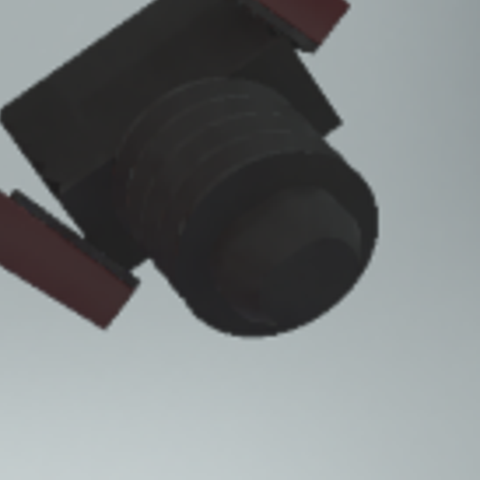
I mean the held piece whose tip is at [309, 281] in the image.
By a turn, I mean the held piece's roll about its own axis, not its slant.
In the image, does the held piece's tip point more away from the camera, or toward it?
Toward
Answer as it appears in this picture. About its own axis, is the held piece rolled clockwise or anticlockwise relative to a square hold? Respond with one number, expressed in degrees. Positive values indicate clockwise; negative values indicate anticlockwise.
15.5
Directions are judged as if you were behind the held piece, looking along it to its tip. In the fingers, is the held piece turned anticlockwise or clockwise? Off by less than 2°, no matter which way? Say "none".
Anticlockwise
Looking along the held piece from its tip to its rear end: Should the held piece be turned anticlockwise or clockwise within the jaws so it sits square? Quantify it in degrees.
15.5° anticlockwise
